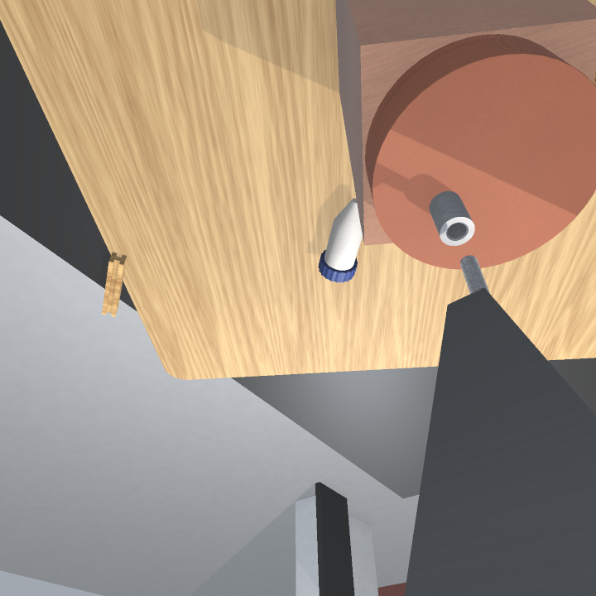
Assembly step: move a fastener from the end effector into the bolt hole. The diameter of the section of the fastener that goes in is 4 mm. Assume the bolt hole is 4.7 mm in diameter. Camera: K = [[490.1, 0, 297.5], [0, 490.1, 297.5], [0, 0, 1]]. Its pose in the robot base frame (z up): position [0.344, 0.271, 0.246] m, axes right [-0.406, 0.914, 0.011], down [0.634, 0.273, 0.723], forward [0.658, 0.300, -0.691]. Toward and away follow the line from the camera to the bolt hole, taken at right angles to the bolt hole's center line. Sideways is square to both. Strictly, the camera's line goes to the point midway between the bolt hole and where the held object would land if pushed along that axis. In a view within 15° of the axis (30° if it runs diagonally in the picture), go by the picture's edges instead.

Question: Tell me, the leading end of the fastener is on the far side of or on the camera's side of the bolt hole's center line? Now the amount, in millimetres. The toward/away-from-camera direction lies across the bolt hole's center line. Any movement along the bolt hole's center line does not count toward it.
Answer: far side, 2.4 mm

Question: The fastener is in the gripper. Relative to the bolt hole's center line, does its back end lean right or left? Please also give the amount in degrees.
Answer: left, 3°

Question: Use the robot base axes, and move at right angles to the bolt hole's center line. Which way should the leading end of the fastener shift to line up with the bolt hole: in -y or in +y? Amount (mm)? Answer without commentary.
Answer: -y, 1.7 mm

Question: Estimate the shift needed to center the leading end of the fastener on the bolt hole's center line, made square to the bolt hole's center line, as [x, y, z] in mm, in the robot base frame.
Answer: [-1.8, -1.7, -0.3]

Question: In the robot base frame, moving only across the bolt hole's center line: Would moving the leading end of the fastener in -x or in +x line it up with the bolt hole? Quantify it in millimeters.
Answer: -x, 1.8 mm

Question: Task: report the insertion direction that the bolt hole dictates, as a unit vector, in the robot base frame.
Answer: [0.09, 0.05, -0.99]

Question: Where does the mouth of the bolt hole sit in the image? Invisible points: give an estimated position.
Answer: [457, 231]

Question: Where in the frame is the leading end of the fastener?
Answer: [468, 261]

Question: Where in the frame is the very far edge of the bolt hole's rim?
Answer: [460, 238]

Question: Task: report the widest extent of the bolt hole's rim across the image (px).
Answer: 20 px

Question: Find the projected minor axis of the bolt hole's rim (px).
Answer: 15 px

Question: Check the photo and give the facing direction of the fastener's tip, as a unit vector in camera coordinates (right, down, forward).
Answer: [0.03, -0.69, 0.73]

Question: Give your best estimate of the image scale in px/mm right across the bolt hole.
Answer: 4.2

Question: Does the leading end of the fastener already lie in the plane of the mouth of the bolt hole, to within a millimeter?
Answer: no

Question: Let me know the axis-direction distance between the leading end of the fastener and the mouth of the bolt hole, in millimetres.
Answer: 9.4 mm

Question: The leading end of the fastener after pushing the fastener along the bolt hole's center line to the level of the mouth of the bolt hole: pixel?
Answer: [458, 239]

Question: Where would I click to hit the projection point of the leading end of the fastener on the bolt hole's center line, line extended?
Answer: [467, 253]
